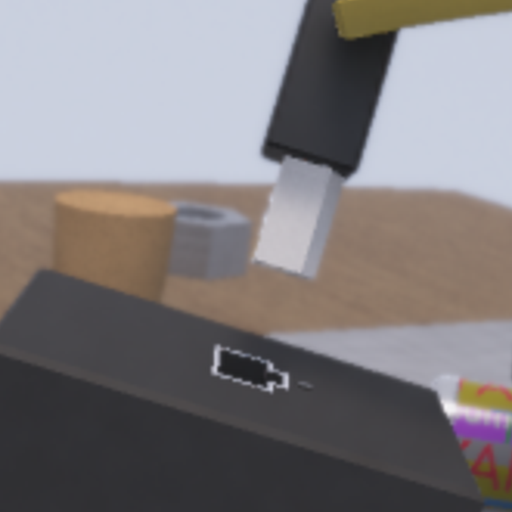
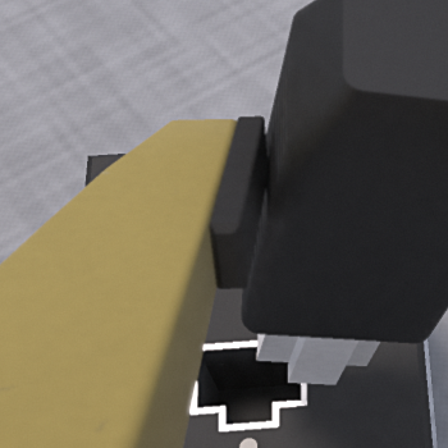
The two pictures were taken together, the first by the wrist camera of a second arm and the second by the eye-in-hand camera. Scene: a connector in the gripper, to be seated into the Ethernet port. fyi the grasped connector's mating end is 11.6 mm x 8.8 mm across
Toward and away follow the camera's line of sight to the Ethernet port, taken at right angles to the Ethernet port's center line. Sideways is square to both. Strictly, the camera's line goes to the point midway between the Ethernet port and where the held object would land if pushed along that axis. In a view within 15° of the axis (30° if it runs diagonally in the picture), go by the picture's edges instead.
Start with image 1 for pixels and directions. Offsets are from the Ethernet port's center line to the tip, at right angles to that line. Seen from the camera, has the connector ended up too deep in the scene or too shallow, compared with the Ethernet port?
Too deep
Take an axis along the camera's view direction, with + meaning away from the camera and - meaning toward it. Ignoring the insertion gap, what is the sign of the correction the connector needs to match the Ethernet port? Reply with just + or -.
-
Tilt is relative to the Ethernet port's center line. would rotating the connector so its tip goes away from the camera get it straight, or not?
yes
